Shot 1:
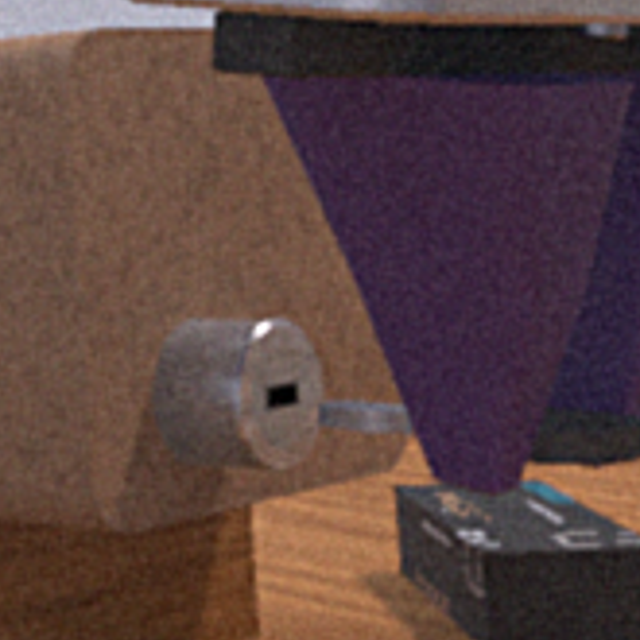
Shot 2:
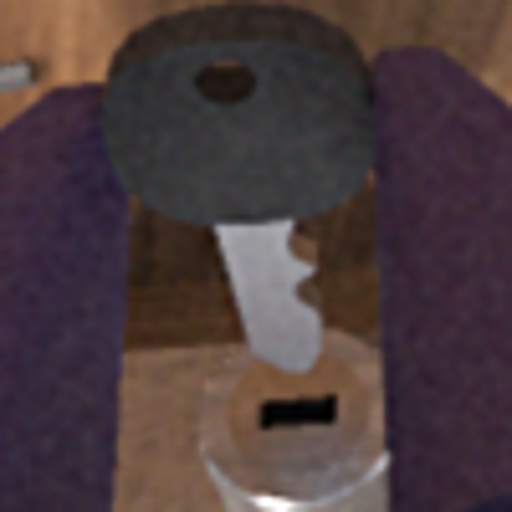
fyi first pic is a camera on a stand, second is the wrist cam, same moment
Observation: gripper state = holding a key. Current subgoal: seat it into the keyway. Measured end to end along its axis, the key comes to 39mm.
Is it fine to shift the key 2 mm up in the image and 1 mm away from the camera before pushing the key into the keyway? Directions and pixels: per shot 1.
Not yet. Swing the key's tail end 2 degrees up in the image, pivoting on its tip. Then make that move, and push it straight in.
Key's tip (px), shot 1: [323, 413]
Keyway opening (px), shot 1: [282, 395]
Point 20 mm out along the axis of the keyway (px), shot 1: [429, 402]
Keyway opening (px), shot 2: [298, 412]
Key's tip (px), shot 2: [297, 358]
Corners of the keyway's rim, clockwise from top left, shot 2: [258, 401], [337, 394], [339, 423], [258, 430]
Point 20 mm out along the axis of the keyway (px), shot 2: [261, 287]
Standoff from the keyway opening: 6 mm
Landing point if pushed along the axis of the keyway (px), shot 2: [308, 394]
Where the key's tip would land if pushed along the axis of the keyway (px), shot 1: [278, 411]
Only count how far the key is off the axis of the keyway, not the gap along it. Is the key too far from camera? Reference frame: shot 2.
Yes
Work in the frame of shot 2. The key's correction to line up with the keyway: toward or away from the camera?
Toward
